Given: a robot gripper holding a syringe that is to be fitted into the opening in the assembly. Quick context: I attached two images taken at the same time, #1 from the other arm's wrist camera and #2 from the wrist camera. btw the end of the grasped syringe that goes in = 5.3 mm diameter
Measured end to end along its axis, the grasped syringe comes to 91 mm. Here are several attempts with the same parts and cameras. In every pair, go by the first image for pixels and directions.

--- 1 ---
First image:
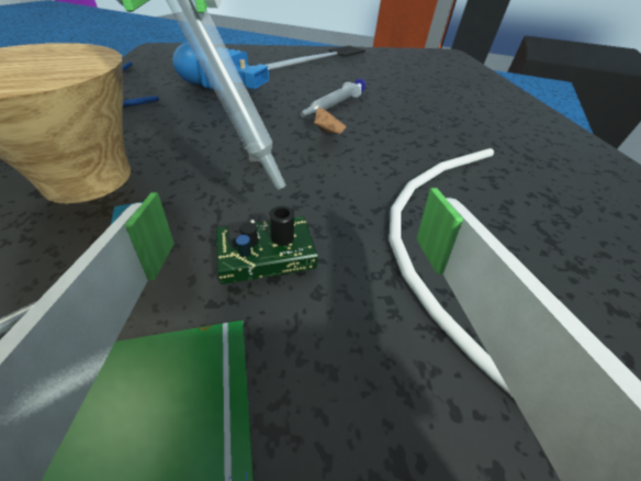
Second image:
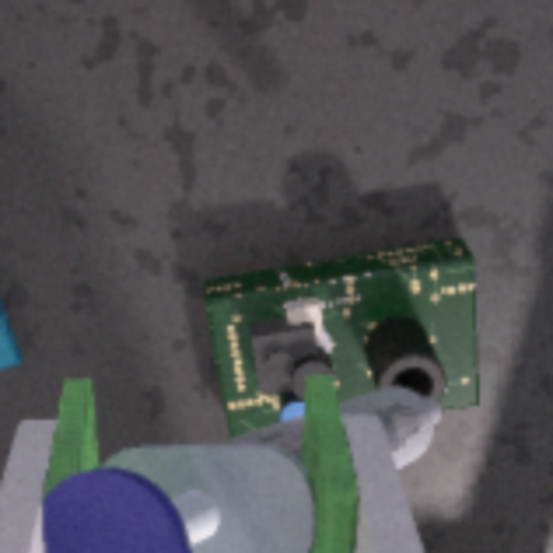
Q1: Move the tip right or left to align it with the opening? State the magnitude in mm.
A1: Right, 0.1 mm
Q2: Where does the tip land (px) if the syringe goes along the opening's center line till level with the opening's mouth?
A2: [281, 209]
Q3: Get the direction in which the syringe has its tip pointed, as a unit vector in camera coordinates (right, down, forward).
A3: [0.42, 0.82, 0.38]

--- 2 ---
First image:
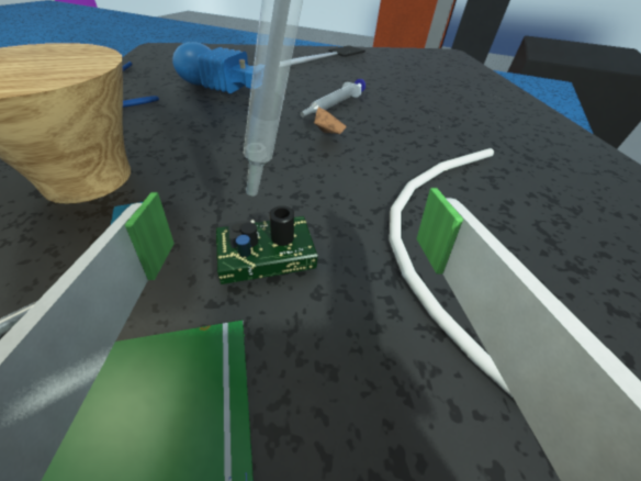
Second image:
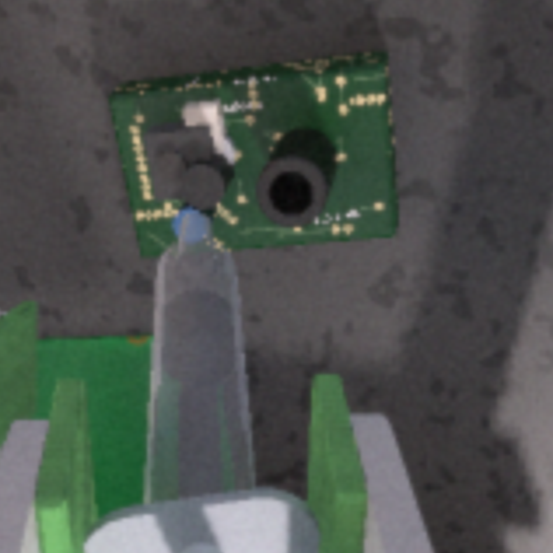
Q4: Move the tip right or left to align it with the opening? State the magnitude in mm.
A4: Right, 11.4 mm
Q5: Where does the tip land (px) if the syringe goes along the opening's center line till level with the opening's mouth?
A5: [254, 215]
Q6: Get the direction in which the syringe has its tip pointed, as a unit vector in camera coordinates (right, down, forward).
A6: [-0.24, 0.71, 0.66]

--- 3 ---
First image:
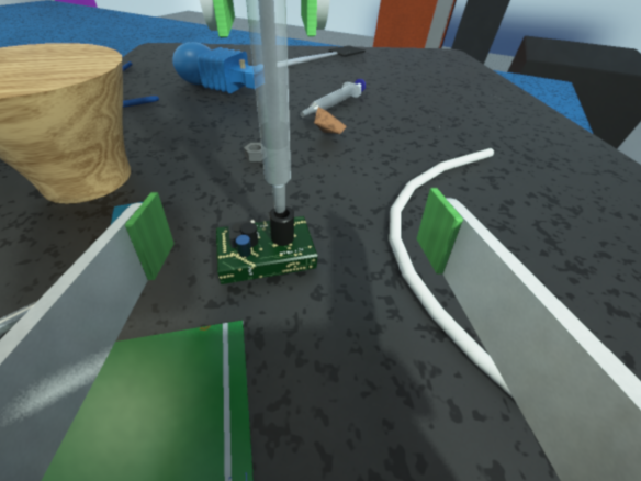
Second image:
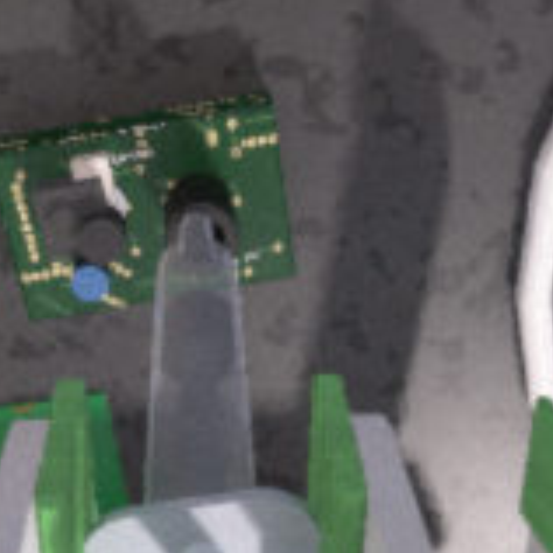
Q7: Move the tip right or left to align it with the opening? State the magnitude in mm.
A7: Right, 0.8 mm
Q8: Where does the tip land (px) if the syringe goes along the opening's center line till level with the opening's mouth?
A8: [279, 209]
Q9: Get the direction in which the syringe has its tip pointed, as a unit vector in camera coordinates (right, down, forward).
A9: [-0.01, 0.69, 0.72]

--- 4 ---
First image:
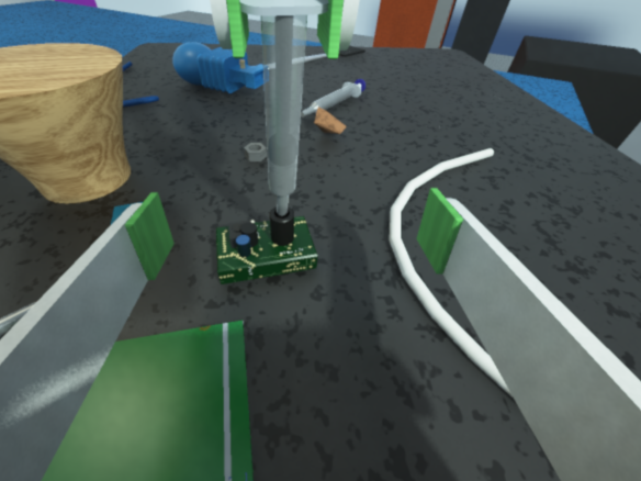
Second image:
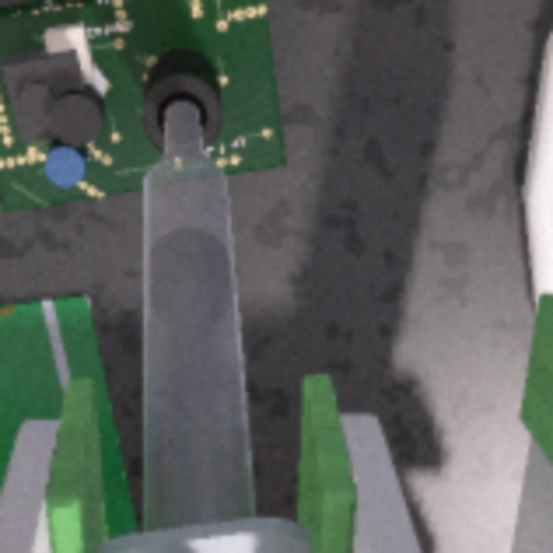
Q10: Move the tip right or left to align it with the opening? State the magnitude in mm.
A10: 0.0 mm
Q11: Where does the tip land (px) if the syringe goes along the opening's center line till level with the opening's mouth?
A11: [281, 212]
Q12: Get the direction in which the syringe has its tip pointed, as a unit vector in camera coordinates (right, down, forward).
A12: [-0.06, 0.54, 0.84]
